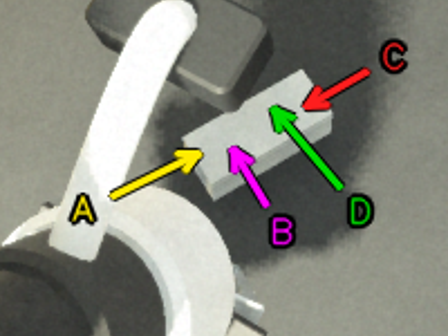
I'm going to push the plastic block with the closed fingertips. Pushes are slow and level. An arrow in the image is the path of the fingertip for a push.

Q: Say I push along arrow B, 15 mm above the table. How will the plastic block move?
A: It slides, and turns clockwise by about 35° (seen from above).

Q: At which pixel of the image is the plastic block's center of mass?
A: (258, 134)

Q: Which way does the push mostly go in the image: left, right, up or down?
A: up
